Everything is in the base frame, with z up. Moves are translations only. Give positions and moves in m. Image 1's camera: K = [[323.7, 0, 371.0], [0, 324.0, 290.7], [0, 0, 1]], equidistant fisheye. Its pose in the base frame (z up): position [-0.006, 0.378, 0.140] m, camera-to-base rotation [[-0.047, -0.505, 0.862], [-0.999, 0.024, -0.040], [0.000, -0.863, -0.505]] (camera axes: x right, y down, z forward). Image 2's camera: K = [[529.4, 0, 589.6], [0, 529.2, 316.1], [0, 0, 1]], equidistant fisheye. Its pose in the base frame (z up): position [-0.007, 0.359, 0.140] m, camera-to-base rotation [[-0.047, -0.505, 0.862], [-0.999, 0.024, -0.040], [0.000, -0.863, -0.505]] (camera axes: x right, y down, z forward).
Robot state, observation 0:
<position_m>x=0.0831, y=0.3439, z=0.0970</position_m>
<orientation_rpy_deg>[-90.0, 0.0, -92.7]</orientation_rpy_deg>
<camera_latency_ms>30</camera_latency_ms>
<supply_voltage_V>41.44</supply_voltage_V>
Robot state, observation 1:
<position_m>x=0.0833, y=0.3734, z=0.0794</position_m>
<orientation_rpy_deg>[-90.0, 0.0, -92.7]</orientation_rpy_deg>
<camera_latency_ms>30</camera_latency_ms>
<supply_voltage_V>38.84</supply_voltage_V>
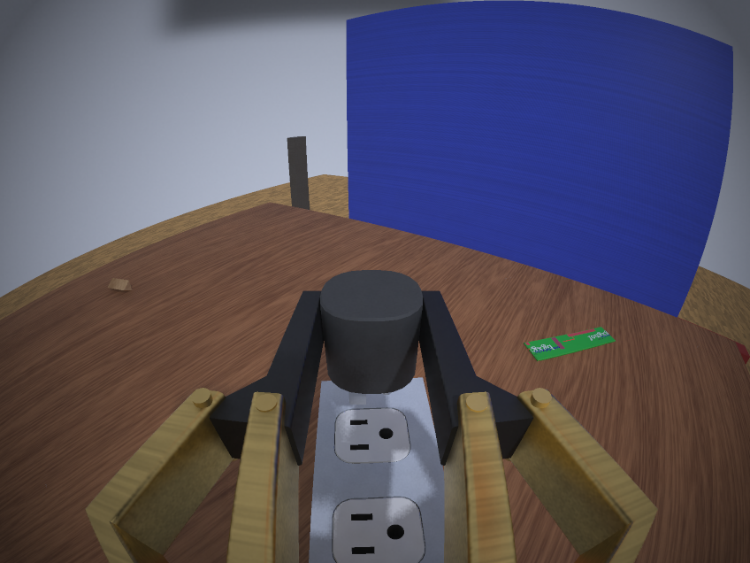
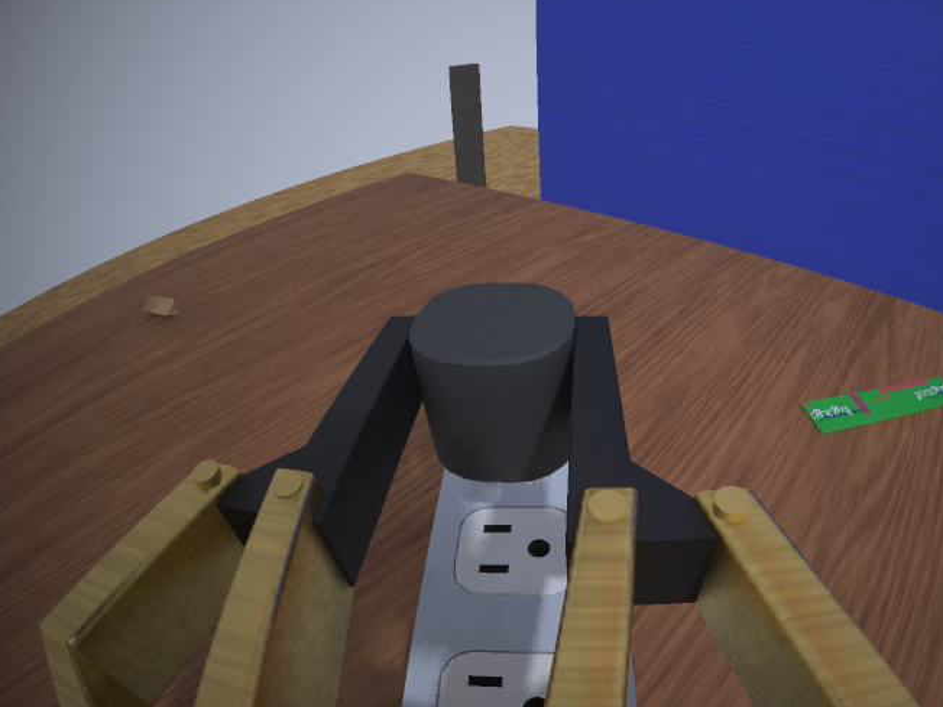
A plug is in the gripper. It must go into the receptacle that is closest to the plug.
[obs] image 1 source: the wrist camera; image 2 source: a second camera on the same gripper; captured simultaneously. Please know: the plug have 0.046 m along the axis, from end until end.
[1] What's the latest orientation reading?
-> [-90.0, 0.0, -92.7]
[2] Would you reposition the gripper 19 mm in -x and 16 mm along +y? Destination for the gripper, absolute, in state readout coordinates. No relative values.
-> x=0.0643, y=0.3894, z=0.0794
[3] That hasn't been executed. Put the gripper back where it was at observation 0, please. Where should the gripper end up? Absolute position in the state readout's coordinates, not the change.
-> x=0.0831, y=0.3439, z=0.0970
